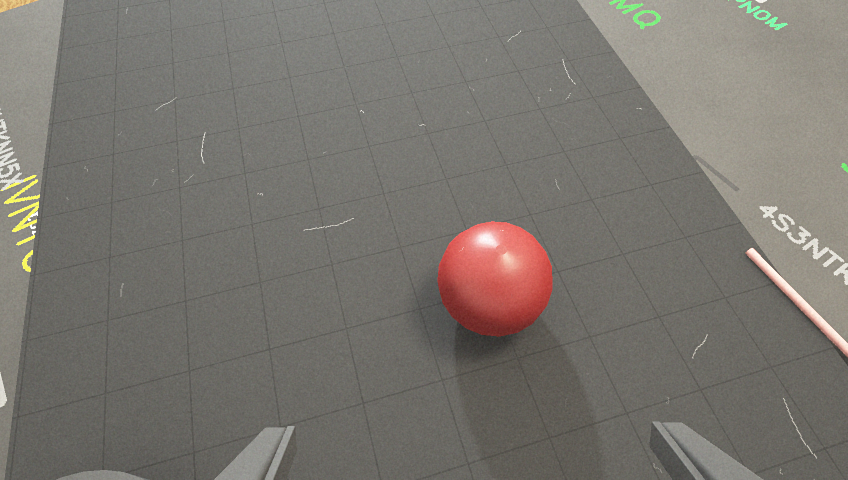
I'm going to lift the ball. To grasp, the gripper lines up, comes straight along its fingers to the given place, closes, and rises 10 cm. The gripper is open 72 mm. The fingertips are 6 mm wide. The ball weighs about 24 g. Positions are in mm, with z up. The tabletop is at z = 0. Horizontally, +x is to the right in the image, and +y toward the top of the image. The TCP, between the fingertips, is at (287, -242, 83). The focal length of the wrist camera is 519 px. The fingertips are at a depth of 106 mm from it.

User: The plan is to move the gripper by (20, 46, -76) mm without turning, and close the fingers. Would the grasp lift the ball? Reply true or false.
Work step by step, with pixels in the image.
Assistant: Open fingertips: (409, 351) and (600, 348)
Their height above the table: 6 mm
Way in: clear.
Between the pads: nothing. They close 3 mm to the side of it.
Answer: false
